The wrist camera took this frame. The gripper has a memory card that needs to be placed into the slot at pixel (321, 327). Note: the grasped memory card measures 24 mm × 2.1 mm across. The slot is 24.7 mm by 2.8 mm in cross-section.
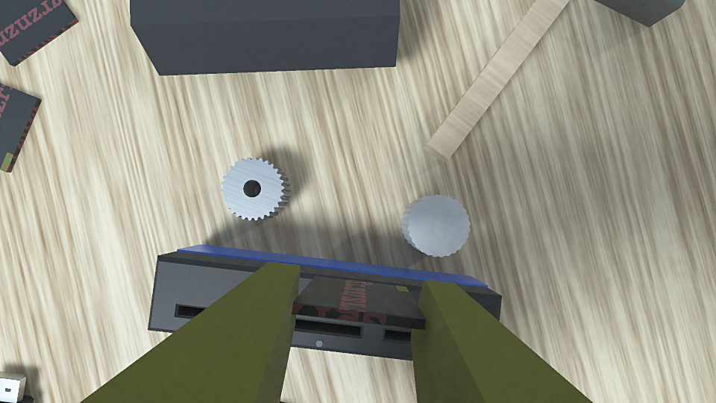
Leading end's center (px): (360, 285)
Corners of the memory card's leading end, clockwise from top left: (315, 275), (405, 286), (405, 294), (314, 283)
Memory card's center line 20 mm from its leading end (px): (359, 301)
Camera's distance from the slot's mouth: 12.1 cm
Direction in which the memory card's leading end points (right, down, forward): [0.02, 0.05, 1.00]
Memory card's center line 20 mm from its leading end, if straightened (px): (361, 304)
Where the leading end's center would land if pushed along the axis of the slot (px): (359, 274)

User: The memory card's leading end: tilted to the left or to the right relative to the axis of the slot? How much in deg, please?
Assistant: Right, 1.4°

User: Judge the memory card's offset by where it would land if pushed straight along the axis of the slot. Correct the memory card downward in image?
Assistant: Yes

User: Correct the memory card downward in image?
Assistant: Yes
